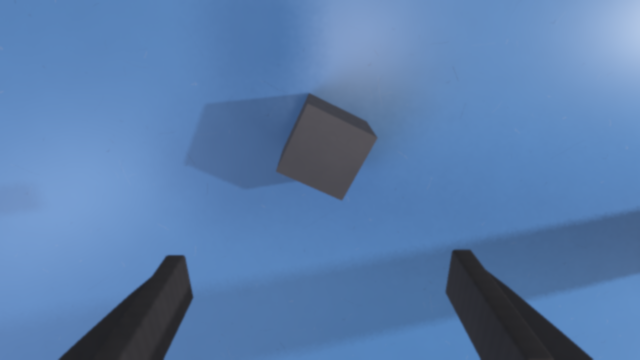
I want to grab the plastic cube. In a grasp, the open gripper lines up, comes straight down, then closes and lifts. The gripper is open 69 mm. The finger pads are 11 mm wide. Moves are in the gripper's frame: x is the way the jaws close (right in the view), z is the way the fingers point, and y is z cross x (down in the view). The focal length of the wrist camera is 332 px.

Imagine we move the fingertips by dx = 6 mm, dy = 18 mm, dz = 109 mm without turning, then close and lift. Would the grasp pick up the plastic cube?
No.
